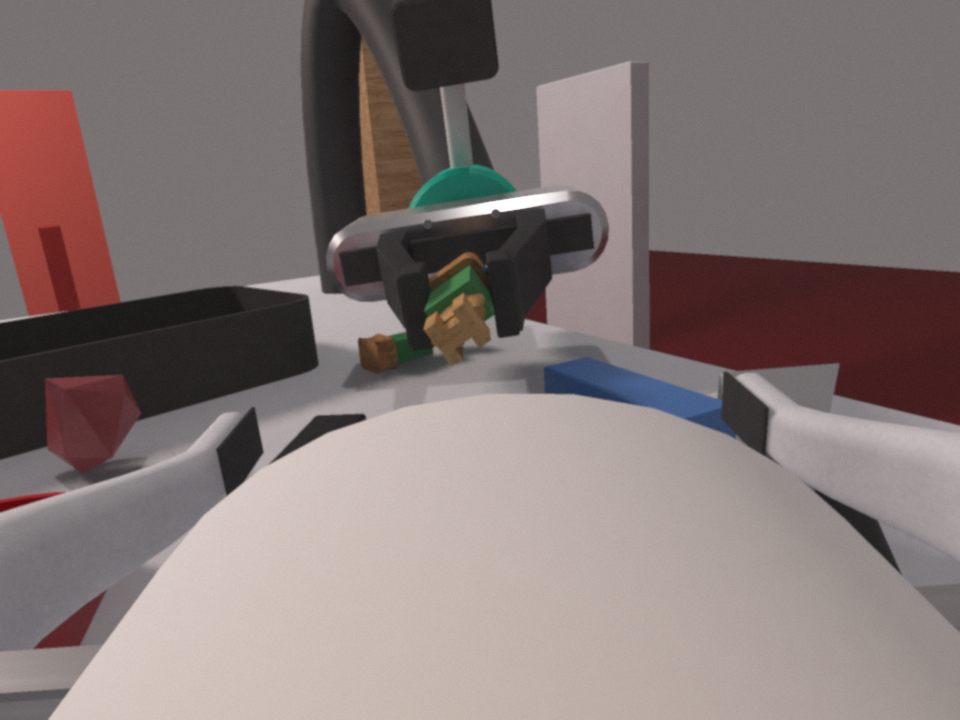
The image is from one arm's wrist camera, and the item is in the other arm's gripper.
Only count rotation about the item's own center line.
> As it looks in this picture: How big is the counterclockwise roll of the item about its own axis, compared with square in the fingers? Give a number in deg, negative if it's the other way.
+26

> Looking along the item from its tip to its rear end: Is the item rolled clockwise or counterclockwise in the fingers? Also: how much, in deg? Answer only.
Counterclockwise, 26 degrees
